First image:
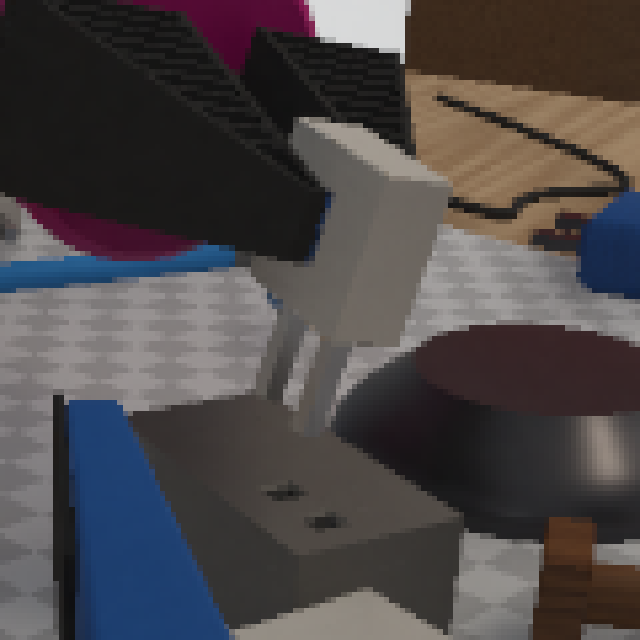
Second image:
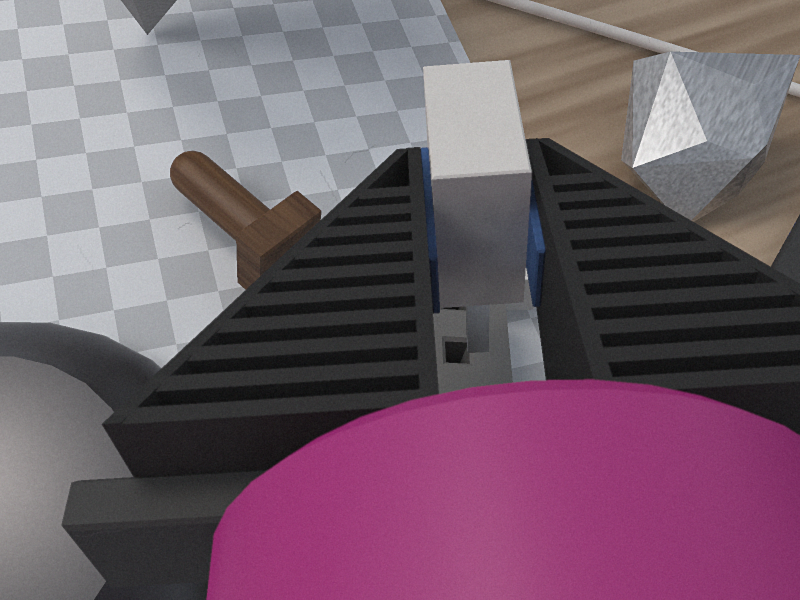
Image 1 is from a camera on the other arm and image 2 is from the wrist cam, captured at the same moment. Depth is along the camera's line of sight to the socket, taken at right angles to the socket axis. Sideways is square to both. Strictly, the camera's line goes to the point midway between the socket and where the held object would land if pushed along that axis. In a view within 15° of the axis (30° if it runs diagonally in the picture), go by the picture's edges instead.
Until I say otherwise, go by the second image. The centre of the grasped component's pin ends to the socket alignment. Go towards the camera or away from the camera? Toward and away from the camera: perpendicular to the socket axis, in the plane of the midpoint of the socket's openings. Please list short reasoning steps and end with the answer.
The second image: tip at (474, 317), socket at (456, 323)
The first image: tip at (285, 413), socket at (303, 505)
Let g be the gap along the axis, d the offset away from the second image's camera, and s the offset to the right in the second image
s ≈ 2.7 mm
In the second image it looks 2.2 mm out along the axis: 0.54 g + 0.84 d - 0.01 s = 2.2
In the first image it looks 14.3 mm out along the axis: 0.91 g - 0.41 d - 0.09 s = 14.3
Solving: g = 13.3 mm, d = -5.9 mm
Answer: away
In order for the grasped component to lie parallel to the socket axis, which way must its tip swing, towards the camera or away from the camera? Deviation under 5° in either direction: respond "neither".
neither
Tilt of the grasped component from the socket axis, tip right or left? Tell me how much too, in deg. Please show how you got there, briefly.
Tip at (474, 317)
30 mm back along its center line: (474, 193)
If it were straight, that would be at (516, 215)
The difference has a component of 47.9 px left
At about 6.62 px/mm, that's 47.9 / 6.62 = 7.2 mm
Its tail end leans asin(7.2 / 30) = 14° that way, so its tip points right
Answer: 14° right
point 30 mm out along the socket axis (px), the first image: (316, 326)
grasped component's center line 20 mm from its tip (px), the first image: (324, 299)
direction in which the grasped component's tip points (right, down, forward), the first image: [-0.25, 0.94, 0.25]
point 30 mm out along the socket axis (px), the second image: (491, 232)
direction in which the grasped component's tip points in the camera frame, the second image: [0.07, 0.64, 0.76]
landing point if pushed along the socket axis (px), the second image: (459, 353)
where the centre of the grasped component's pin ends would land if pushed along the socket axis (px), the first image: (279, 490)
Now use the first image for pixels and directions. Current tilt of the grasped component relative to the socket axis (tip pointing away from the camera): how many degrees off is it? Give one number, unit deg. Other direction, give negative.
0
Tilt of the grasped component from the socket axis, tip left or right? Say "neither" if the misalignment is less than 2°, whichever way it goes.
left
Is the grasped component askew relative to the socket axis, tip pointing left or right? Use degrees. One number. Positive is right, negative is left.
-14
